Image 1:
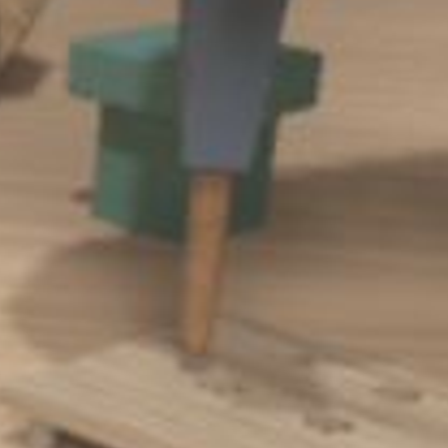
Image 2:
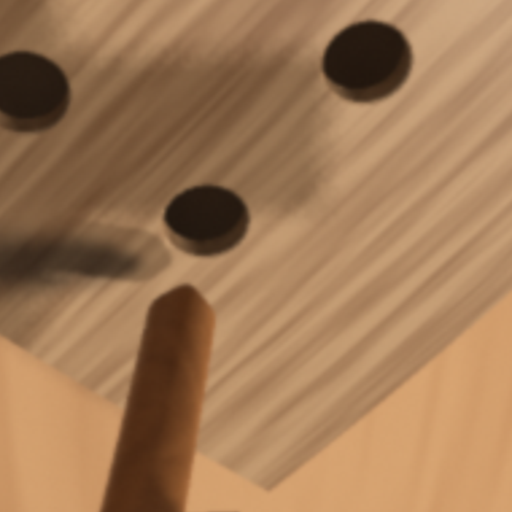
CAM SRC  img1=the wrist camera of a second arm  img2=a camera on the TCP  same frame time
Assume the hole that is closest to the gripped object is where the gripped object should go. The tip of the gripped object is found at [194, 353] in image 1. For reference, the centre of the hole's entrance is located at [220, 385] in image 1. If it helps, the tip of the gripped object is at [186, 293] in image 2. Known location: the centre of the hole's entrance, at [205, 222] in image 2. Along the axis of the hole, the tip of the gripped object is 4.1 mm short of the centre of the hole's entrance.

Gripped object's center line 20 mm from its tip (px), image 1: [207, 217]
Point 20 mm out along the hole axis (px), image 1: [237, 255]
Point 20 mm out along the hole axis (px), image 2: [227, 382]
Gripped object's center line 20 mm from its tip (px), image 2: [152, 466]
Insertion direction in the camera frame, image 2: [-0.02, -0.43, 0.90]
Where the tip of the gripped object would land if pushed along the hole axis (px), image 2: [183, 264]
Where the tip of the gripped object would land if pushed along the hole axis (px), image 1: [190, 378]
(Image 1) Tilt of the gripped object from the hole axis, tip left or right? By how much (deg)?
Right, 1 deg
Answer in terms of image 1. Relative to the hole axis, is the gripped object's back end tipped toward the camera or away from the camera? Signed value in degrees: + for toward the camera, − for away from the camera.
-10
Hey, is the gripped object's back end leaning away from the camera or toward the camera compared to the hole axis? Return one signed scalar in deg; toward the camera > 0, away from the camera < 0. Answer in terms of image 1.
-10
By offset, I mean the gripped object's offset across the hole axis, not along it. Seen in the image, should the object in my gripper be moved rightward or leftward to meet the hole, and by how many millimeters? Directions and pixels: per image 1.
Rightward, 4.5 mm
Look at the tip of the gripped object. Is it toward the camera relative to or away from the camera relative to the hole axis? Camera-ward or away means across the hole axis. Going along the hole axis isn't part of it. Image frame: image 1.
Away
